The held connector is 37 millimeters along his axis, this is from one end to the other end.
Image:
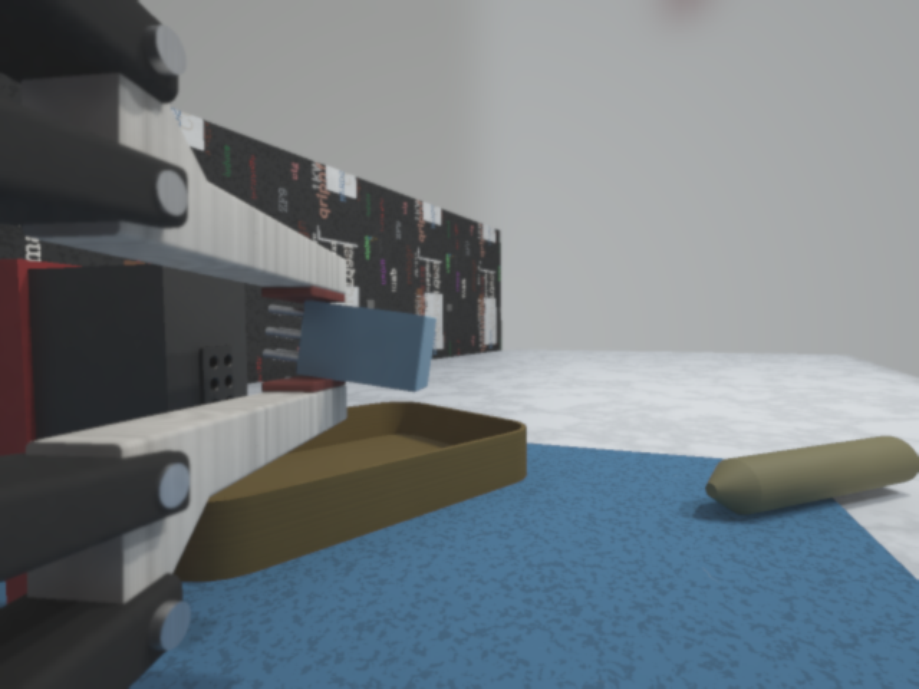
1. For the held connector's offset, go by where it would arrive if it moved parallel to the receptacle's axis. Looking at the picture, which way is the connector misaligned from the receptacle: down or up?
Up

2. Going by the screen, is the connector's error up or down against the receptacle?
The error is up on the screen.

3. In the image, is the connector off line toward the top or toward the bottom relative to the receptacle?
Toward the top

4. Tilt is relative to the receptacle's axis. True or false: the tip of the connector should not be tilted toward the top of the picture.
True

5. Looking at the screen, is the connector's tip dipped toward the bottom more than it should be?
No
